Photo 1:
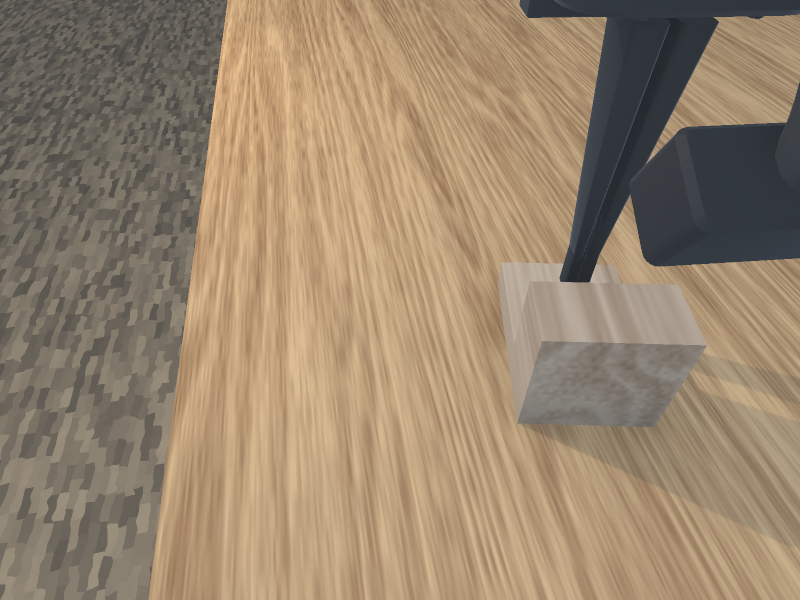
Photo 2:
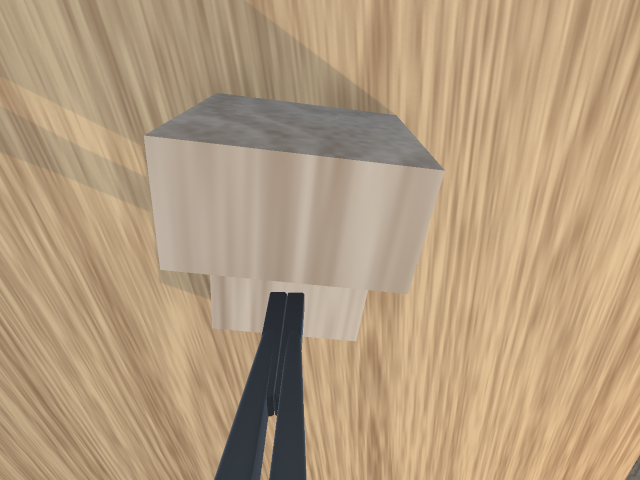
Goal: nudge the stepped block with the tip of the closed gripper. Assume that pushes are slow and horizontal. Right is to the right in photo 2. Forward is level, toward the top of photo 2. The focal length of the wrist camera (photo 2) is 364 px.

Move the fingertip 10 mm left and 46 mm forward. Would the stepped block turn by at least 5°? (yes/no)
yes
